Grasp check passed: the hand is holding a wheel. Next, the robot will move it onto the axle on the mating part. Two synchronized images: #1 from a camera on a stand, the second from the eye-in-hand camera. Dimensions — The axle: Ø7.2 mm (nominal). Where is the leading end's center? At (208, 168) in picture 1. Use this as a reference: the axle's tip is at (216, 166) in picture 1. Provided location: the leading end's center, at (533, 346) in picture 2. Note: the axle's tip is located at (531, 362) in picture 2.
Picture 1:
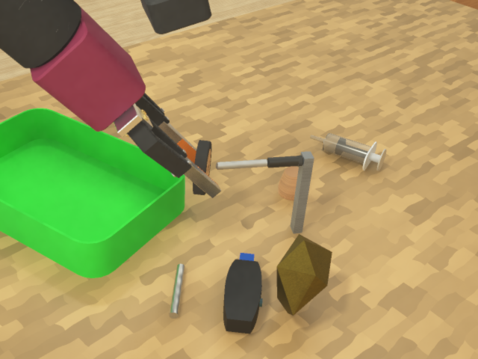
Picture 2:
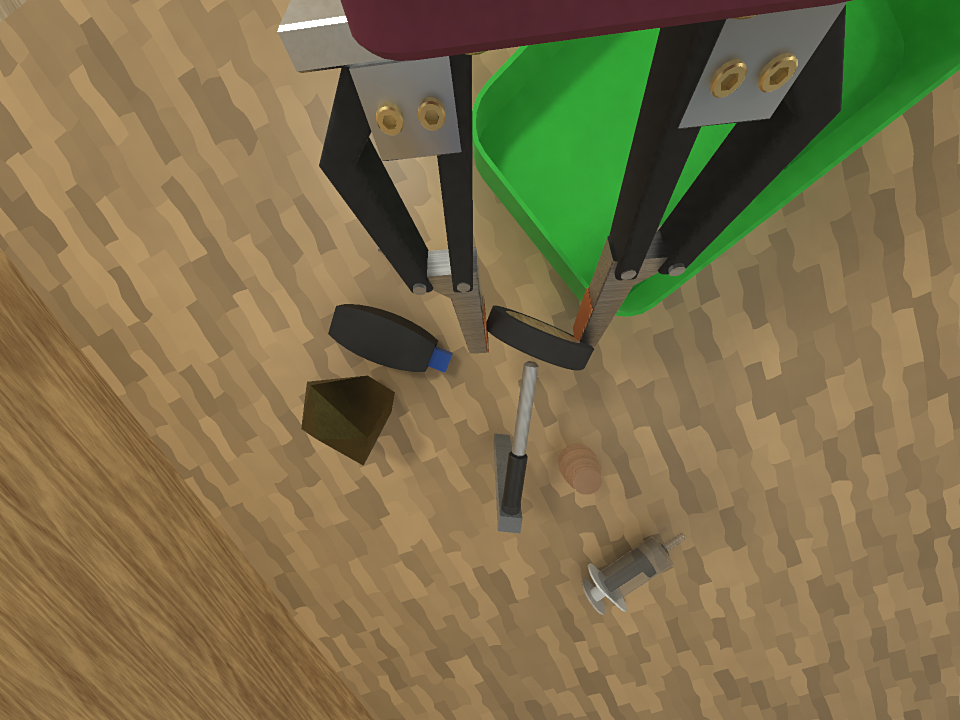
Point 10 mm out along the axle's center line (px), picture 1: (205, 166)
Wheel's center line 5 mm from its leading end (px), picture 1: (202, 167)
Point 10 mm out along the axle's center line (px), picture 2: (534, 342)
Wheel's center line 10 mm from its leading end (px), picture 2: (542, 327)
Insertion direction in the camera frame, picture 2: [-0.09, 0.96, 0.26]
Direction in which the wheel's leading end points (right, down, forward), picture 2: [-0.36, 0.89, 0.27]
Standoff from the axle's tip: 7 mm
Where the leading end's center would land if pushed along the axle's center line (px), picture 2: (531, 361)
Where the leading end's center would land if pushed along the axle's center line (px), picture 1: (215, 167)

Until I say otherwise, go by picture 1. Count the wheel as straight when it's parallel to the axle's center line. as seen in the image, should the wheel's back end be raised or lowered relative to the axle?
it should be lowered.

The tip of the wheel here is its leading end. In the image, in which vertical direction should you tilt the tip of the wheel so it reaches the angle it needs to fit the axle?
Up

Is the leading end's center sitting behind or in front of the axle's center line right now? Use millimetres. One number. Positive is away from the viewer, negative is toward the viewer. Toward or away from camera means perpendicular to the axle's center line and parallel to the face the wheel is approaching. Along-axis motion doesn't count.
1

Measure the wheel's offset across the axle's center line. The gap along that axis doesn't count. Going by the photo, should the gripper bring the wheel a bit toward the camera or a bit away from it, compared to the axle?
A bit toward the camera, 1 mm.

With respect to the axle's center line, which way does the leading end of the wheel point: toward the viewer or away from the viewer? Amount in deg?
Toward, 13 degrees

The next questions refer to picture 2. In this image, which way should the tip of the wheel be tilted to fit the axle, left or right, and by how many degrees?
Right, 16 degrees

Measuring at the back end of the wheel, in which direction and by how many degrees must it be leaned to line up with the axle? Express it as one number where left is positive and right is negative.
+16°
